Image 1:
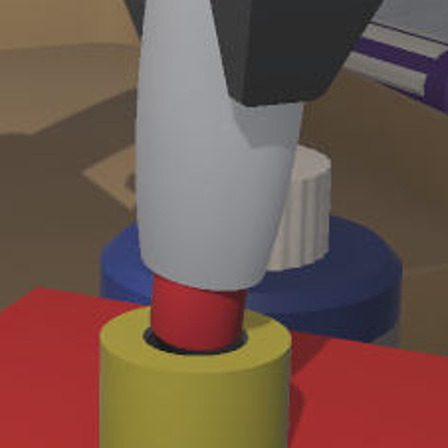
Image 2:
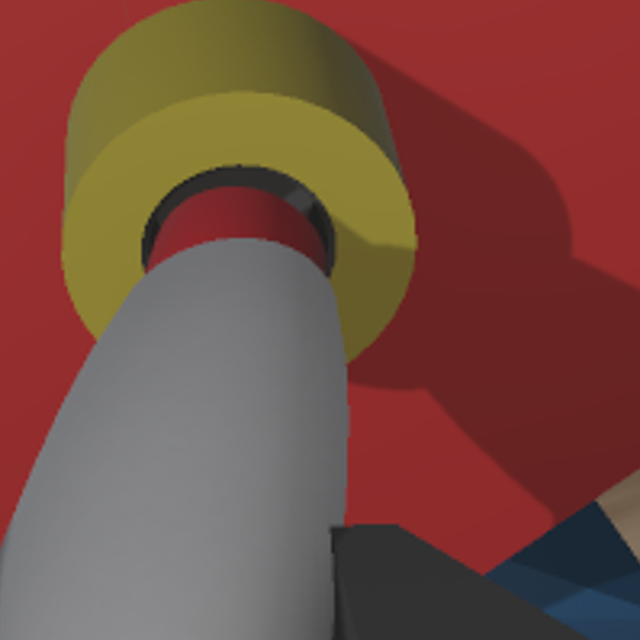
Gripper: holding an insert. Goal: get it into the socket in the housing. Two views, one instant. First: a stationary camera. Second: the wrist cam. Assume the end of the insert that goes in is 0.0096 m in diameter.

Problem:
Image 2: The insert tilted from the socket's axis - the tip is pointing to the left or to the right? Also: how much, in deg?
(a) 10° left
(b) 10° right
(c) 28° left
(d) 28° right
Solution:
b
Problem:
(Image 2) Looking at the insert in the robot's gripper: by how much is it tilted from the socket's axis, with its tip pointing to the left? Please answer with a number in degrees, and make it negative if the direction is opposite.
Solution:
-10
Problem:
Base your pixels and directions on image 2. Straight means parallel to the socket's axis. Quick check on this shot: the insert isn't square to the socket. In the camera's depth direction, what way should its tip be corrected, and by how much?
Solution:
Toward the camera, 2°
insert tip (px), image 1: (195, 327)
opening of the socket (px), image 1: (195, 336)
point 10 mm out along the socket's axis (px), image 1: (198, 244)
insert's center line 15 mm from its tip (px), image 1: (209, 198)
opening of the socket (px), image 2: (238, 251)
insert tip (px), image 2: (240, 259)
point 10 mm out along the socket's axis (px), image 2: (250, 350)
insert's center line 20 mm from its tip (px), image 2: (187, 475)
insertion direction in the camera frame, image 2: [-0.01, -0.46, 0.89]
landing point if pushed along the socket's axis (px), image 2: (239, 250)
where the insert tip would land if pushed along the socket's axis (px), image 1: (195, 336)
